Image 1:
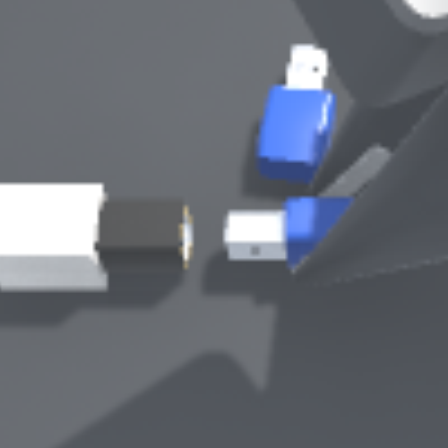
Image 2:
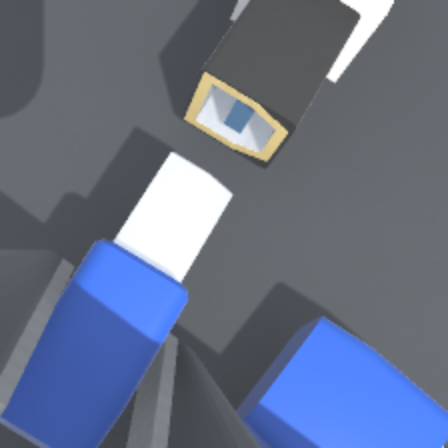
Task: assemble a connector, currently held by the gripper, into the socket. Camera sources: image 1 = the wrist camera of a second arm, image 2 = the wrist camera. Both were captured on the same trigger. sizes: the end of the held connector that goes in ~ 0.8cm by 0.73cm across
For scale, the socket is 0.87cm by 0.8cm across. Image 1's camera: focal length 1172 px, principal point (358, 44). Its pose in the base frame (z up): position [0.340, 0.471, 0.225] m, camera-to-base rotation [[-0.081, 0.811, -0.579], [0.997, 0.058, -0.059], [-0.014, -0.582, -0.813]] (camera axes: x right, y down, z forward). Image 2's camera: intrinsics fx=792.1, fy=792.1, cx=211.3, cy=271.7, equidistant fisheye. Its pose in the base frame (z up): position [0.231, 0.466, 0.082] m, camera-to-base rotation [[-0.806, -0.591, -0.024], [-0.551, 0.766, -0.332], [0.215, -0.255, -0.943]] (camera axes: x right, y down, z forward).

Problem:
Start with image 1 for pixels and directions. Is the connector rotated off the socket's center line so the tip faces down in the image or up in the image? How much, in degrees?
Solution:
0 degrees
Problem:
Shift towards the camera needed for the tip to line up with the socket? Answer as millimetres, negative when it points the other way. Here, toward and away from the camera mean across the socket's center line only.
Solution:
0
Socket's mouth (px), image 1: (186, 235)
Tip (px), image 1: (228, 234)
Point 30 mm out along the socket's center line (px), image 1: (333, 233)
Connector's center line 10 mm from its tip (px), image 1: (277, 234)
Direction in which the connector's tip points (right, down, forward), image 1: [-1.00, 0.02, 0.01]
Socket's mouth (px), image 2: (235, 121)
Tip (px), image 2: (196, 184)
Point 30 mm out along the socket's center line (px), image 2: (86, 363)
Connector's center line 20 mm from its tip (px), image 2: (94, 351)
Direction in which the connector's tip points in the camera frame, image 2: [0.47, -0.82, 0.33]
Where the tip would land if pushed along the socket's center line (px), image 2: (235, 121)
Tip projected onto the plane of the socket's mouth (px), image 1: (186, 235)
